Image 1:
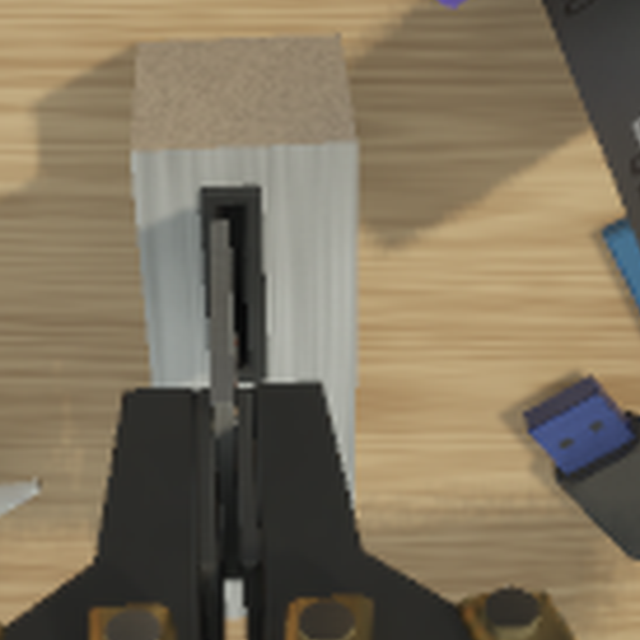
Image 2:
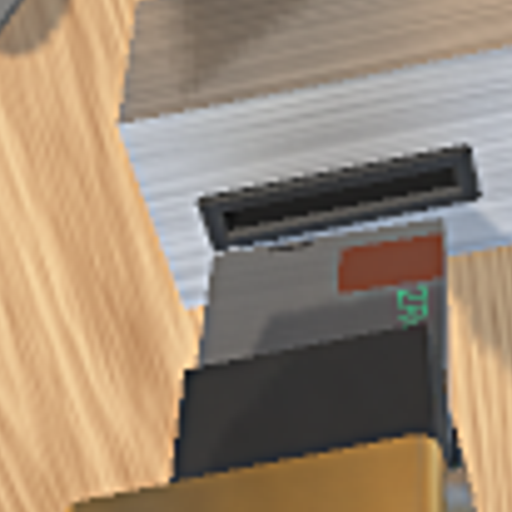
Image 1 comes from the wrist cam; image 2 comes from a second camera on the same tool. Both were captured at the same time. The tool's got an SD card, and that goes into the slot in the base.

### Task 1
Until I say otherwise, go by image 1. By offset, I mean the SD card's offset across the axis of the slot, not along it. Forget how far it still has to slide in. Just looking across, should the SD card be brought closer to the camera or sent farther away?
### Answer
farther away

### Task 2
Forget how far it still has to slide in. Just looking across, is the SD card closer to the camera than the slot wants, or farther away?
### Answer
closer

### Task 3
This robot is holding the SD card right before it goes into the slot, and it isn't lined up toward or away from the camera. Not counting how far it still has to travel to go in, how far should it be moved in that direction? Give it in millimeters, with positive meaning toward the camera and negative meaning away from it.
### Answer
-1 mm

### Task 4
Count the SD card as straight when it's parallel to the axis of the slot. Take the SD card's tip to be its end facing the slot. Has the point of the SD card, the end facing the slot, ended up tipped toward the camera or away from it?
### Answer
Away from it

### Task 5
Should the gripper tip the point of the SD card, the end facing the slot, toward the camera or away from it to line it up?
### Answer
Toward the camera

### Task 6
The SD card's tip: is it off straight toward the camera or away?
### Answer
Away, by 3°.

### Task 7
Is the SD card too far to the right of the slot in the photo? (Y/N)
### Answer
N

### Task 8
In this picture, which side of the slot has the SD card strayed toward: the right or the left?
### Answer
It has strayed toward the left.
